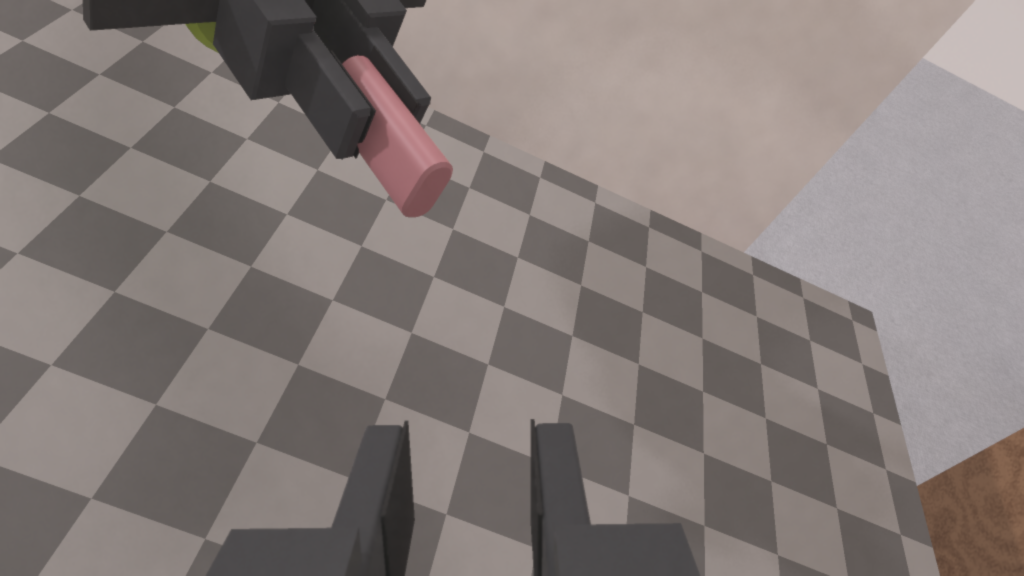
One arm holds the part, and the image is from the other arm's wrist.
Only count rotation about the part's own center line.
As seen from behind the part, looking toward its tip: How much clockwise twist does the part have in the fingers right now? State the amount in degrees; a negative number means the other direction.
-15
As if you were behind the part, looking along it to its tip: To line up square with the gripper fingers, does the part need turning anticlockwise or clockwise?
Clockwise
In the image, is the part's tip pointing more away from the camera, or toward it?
Toward
